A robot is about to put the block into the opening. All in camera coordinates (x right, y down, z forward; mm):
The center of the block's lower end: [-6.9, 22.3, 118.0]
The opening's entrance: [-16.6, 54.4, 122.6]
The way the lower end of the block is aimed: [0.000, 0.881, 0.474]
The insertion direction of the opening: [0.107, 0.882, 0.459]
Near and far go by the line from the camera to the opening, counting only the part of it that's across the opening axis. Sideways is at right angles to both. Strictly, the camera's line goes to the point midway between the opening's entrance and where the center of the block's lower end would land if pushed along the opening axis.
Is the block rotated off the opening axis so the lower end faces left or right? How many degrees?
left, 5.8 degrees
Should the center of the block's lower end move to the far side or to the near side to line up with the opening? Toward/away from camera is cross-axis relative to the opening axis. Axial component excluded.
near side
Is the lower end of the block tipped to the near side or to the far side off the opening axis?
far side
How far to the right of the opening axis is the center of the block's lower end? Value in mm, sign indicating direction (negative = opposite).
+15.1
